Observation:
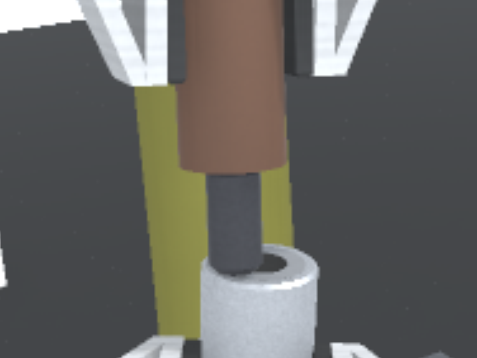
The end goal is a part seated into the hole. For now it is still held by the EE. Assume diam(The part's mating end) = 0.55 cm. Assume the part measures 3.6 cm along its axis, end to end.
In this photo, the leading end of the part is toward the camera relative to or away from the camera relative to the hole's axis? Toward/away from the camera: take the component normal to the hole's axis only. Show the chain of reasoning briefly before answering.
Tip at (236, 270), hole at (260, 262)
Gap along the axis ≈ 0.5 mm
Pushed straight in, it lands at (236, 275)
Its miss has a component of 13.1 px toward the camera
Scale that way ≈ 3.77 px/mm
Offset = 13.1 / 3.77 = 3.5 mm
So: toward
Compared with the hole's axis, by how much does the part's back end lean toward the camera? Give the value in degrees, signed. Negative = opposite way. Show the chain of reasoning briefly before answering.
Tip at (236, 270)
20 mm back along its center line: (229, 73)
If it were straight, that would be at (241, 77)
The difference has a component of 5.1 px away from the camera
At about 2.21 px/mm, that's 5.1 / 2.21 = 2.3 mm
Its back end leans asin(2.3 / 20) = 7° that way, so its tip points toward the camera
So: -7
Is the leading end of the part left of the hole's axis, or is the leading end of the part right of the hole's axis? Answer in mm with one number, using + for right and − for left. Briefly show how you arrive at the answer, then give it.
Tip at (236, 270), hole at (260, 262)
Gap along the axis ≈ 0.5 mm
Pushed straight in, it lands at (236, 275)
Its miss has a component of 23.6 px left
Scale that way ≈ 9.72 px/mm
Offset = 23.6 / 9.72 = 2.4 mm
So: -2.4
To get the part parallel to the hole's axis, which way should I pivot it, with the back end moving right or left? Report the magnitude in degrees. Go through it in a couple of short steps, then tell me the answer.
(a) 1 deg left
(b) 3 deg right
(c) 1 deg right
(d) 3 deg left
Tip at (236, 270)
20 mm back along its center line: (229, 73)
If it were straight, that would be at (241, 77)
The difference has a component of 12.3 px left
At about 10.32 px/mm, that's 12.3 / 10.32 = 1.2 mm
Its back end leans asin(1.2 / 20) = 3° that way, so its tip points right
So: b
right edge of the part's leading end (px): (255, 270)
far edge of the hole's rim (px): (260, 252)
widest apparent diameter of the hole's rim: 55 px
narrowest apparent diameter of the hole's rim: 21 px
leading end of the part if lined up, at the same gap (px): (260, 258)
